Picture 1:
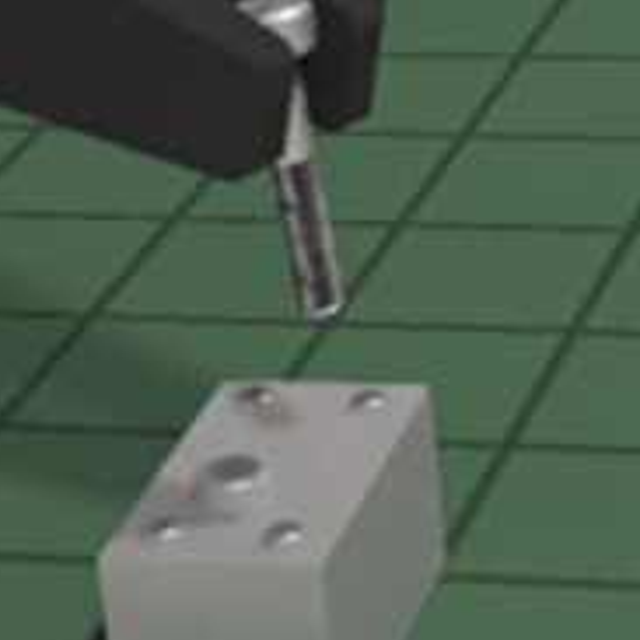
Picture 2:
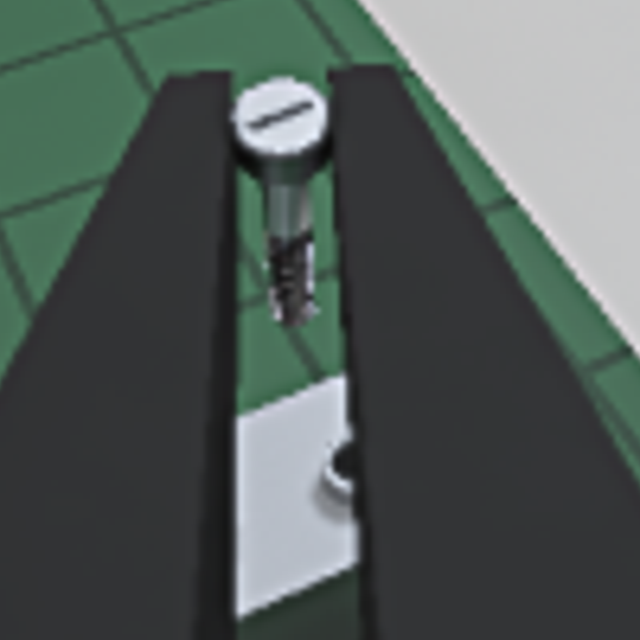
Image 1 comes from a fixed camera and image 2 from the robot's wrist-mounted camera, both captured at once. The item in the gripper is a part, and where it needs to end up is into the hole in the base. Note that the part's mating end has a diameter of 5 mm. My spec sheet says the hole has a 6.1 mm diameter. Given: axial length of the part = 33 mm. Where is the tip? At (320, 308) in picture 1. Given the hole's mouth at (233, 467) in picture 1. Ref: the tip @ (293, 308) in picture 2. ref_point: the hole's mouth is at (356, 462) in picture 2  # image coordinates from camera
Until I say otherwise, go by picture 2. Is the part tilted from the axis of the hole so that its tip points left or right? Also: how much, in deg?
0°
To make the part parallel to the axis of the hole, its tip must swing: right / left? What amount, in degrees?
0°
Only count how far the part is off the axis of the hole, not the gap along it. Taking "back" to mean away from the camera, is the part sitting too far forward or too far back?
too far back
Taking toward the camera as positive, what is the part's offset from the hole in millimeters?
-8.9 mm
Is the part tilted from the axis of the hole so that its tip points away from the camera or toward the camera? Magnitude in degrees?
6° away
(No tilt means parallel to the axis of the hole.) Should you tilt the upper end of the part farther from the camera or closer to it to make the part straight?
farther
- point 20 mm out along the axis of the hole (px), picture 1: (213, 296)
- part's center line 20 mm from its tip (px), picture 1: (286, 128)
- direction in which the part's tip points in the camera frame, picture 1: [0.15, 0.95, 0.27]
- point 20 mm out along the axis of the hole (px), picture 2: (356, 361)
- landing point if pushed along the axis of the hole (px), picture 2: (298, 400)
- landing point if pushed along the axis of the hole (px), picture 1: (336, 462)
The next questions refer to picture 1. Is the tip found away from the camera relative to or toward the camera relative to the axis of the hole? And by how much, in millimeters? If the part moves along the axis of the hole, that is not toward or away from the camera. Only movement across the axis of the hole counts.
1.7 mm toward
